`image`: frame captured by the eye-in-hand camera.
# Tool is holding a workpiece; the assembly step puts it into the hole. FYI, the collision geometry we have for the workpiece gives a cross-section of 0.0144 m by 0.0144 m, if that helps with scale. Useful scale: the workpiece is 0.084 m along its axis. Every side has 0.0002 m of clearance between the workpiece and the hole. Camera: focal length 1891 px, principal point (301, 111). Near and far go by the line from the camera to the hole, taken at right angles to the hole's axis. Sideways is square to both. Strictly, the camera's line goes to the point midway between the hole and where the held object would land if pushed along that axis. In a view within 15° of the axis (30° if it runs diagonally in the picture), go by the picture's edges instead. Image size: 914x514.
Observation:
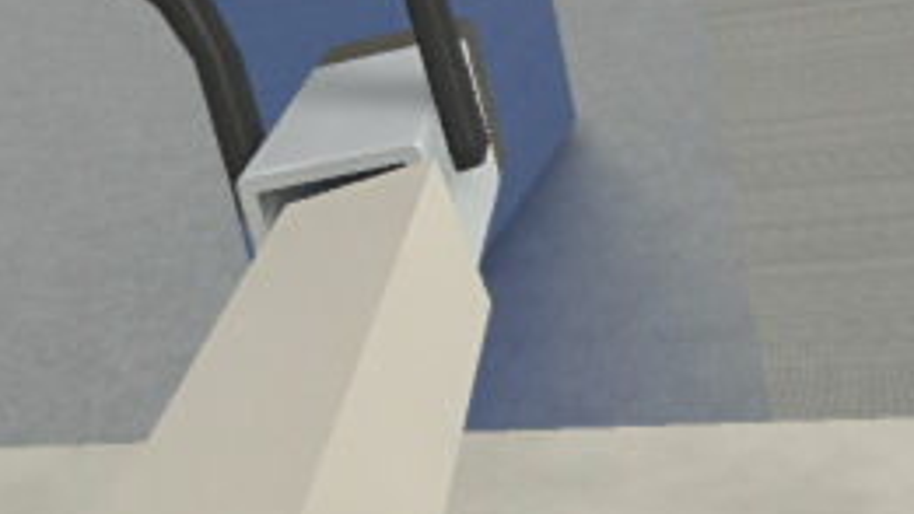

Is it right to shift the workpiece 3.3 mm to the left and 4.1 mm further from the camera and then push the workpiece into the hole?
No. Twist the workpiece 6° clockwise, as seen from its back end. Then make that move, and slide it straight in.
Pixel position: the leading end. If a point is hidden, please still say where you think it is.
(387, 254)
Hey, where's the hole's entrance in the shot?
(350, 250)
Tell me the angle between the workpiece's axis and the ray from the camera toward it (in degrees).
21
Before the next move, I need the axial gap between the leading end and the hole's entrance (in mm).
7.9
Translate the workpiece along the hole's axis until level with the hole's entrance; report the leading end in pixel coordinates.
(398, 226)
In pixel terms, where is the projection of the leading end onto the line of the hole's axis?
(337, 279)
